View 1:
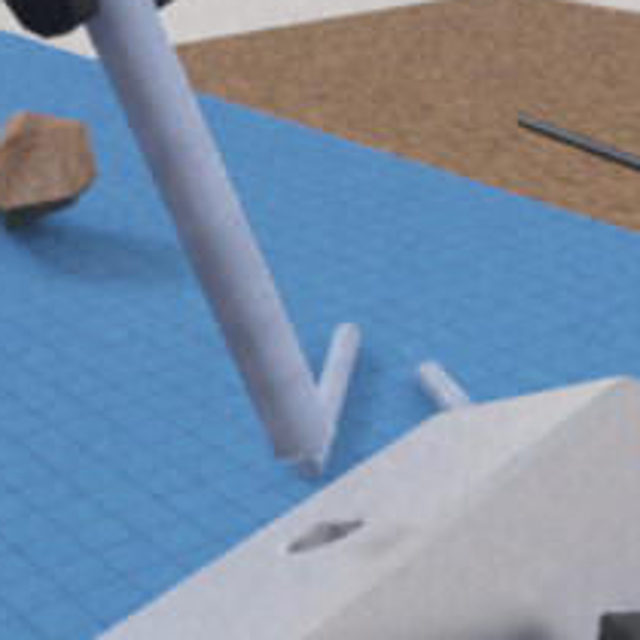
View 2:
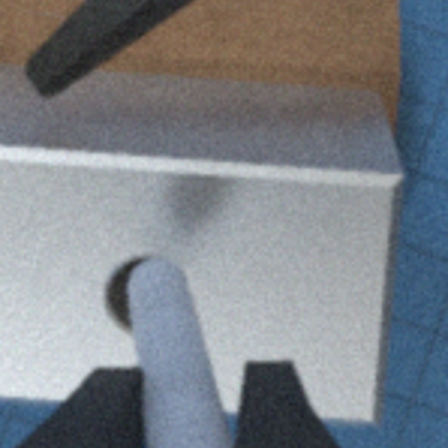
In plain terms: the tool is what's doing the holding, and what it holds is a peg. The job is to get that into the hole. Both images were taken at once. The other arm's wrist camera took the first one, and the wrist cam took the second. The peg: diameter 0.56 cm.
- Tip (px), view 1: (307, 449)
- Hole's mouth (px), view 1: (322, 533)
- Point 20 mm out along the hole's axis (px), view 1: (243, 322)
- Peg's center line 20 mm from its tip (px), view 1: (212, 230)
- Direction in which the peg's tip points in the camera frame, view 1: [0.39, 0.83, 0.40]
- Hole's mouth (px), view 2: (147, 297)
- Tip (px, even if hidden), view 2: (158, 286)
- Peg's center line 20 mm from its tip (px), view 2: (168, 339)
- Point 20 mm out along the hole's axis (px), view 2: (128, 355)
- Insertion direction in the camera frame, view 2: [-0.02, -0.30, 0.95]
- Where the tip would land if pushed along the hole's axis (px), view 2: (164, 265)
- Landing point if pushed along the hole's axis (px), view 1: (339, 537)
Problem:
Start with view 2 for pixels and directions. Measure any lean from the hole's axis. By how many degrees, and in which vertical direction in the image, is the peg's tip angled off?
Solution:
2° down
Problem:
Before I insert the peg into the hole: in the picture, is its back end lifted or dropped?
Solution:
Lifted
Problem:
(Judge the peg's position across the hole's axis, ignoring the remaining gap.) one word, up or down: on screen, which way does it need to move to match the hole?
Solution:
down
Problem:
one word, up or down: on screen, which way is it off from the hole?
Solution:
up
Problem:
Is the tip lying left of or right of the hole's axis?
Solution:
Right
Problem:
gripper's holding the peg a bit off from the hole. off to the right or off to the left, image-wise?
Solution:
to the right
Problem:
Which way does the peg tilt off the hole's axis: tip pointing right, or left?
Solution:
Left
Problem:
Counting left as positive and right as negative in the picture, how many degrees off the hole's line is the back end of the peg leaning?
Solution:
-7°
